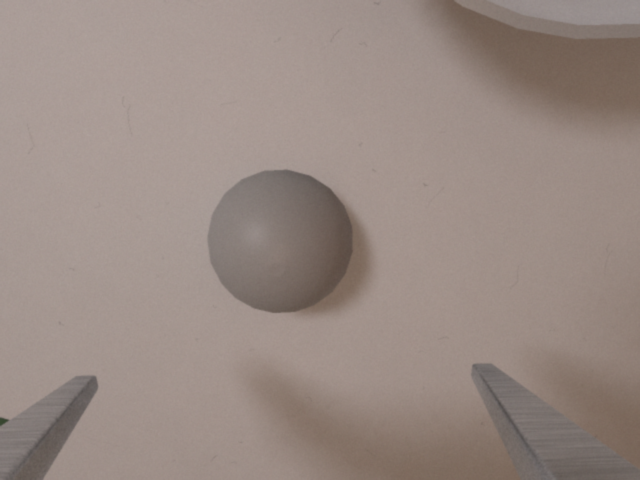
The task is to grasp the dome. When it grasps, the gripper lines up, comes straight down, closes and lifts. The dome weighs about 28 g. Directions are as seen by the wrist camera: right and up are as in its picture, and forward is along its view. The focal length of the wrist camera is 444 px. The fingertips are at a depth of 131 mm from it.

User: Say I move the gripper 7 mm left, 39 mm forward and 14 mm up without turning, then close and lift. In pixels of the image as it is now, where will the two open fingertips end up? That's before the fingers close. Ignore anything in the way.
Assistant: [131, 312] and [418, 304]

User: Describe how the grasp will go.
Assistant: A finger catches its edge, and pushes it aside.
